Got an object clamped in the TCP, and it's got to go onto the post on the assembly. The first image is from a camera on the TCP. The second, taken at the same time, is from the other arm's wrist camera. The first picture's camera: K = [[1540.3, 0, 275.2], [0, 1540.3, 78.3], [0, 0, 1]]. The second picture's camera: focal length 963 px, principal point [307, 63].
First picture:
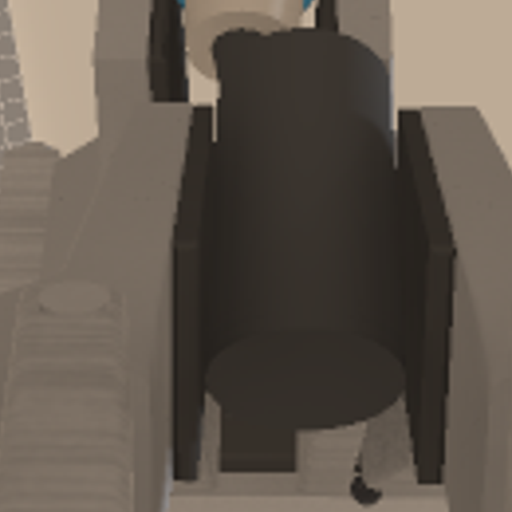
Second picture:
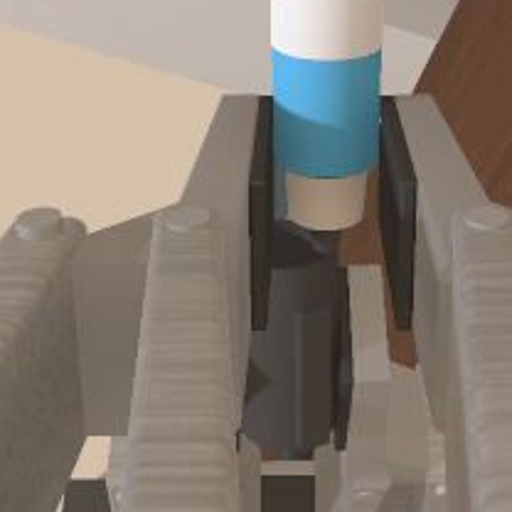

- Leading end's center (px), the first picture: [304, 84]
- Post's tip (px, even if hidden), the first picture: [241, 95]
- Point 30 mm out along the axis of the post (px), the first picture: [232, 353]
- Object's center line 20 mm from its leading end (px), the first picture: [304, 250]
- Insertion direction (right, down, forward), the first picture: [0.01, -0.75, 0.66]
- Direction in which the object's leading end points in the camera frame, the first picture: [0.01, -0.75, 0.66]
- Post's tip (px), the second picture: [325, 247]
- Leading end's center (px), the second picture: [285, 243]
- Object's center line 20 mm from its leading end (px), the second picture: [286, 348]
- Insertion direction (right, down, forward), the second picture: [0.00, -0.95, -0.32]
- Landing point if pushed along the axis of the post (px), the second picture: [285, 240]
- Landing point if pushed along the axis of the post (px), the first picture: [304, 80]
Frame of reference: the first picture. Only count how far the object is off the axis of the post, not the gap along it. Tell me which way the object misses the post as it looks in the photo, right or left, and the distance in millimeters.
Right, 6.3 millimeters
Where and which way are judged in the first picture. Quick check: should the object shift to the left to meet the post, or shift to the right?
It should shift to the left.
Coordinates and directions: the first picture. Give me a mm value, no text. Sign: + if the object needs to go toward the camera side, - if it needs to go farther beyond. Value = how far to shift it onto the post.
-2.5
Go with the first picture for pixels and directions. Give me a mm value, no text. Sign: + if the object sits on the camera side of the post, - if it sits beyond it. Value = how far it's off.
2.5
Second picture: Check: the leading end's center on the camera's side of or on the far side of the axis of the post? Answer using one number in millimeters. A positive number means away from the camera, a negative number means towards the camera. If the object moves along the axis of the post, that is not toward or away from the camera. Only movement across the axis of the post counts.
2.3
